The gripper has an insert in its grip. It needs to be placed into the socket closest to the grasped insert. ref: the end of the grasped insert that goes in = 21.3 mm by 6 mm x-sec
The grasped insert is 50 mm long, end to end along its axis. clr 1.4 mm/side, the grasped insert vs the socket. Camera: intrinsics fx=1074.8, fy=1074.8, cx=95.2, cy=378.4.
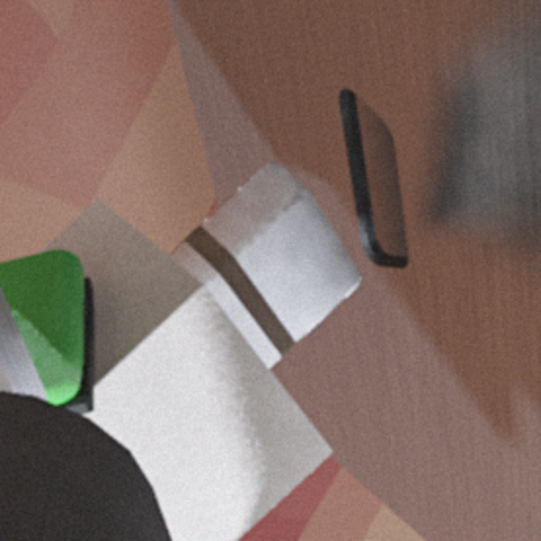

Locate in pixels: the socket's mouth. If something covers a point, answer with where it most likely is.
[375, 188]
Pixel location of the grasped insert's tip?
[322, 226]
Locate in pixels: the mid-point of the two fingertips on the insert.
[95, 423]
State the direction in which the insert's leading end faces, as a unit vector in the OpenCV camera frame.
[0.73, -0.68, -0.02]
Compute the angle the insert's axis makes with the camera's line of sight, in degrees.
77°
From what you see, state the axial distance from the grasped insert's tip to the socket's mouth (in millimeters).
9.5 mm
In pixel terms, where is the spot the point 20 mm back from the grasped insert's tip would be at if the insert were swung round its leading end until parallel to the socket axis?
[179, 306]
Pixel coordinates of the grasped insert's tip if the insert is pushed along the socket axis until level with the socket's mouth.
[387, 190]
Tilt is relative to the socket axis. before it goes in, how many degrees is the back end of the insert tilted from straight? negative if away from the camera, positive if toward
-12°
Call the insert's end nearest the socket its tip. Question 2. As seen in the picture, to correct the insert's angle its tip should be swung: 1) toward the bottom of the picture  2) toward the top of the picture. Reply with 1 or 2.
1
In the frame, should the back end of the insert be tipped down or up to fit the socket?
up
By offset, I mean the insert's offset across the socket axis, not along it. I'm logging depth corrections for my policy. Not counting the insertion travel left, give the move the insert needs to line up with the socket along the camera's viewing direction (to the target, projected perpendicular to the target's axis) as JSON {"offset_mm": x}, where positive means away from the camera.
{"offset_mm": 2.4}
